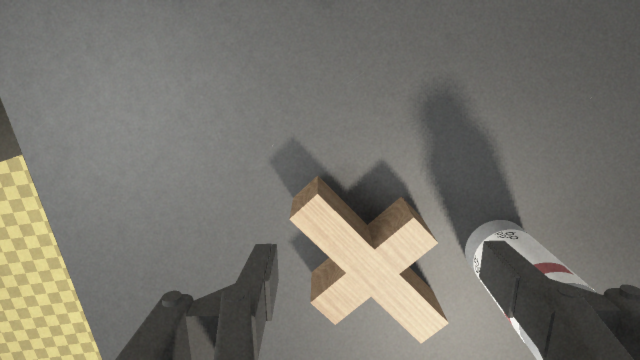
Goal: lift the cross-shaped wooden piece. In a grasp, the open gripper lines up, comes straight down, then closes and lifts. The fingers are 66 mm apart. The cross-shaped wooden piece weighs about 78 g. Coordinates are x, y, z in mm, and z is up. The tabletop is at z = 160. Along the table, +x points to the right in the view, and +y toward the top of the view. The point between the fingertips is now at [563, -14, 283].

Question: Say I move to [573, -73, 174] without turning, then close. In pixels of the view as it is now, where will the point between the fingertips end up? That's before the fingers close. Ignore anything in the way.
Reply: [365, 258]

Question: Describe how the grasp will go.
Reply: It's held firmly, and lifts cleanly.
